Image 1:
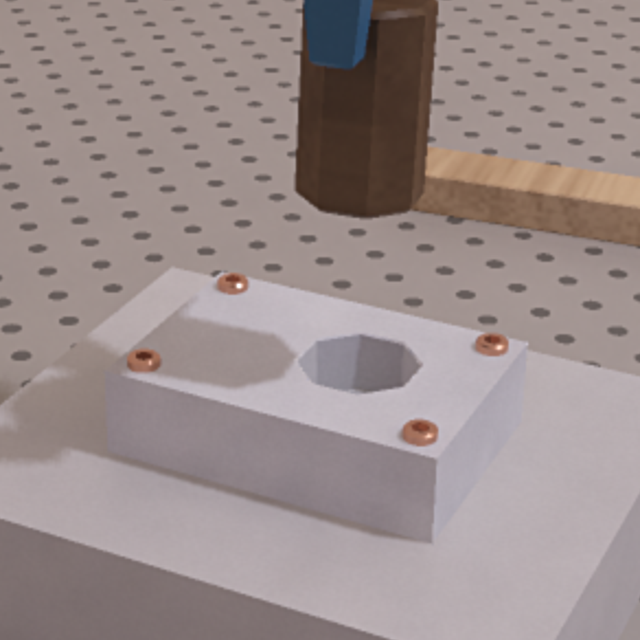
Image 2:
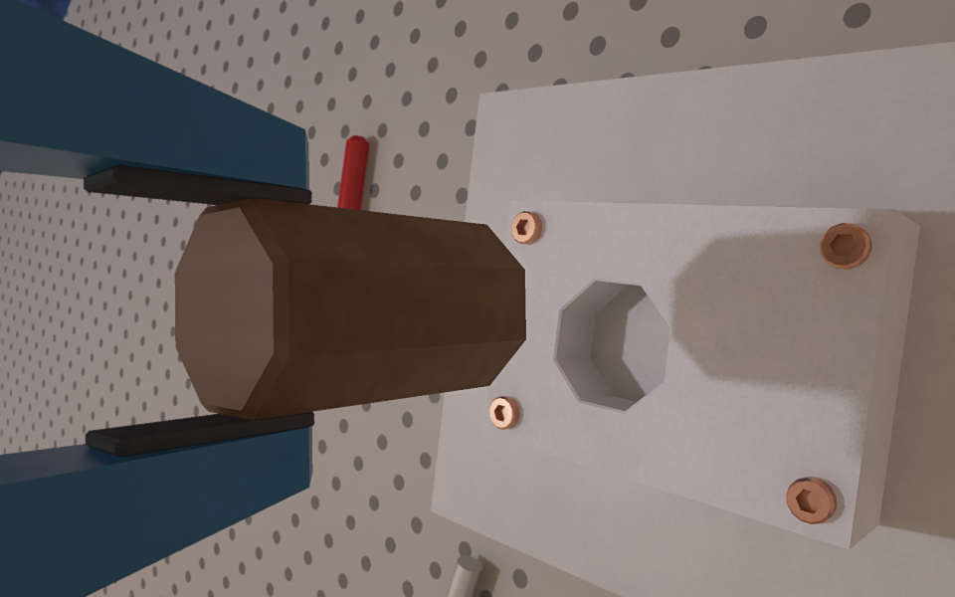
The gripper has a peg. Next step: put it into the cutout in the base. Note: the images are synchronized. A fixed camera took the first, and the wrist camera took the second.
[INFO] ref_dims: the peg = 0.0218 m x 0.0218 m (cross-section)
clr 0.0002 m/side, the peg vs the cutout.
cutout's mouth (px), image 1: [359, 362]
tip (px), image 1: [359, 196]
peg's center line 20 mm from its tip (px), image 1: [365, 91]
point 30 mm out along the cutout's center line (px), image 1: [363, 220]
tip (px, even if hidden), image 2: [468, 305]
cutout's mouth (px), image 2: [608, 344]
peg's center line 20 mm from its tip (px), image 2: [355, 307]
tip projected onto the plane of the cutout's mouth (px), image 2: [606, 314]
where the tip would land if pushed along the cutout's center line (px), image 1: [353, 375]

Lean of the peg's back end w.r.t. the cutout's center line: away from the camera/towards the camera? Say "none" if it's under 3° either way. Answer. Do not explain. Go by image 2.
none

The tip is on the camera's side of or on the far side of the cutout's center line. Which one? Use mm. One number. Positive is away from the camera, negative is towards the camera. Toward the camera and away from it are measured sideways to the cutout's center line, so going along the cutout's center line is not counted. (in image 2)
+0.6

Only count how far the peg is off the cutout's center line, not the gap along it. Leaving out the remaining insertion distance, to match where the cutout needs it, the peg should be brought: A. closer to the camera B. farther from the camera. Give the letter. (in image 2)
A

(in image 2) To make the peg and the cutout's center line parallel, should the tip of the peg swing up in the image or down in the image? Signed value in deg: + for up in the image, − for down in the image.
-3

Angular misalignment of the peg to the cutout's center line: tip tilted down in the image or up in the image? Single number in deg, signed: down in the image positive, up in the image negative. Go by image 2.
-3

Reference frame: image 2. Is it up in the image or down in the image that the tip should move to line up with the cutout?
down

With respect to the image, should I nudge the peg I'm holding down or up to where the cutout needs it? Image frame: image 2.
down

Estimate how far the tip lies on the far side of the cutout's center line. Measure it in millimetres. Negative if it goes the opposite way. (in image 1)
-5.3
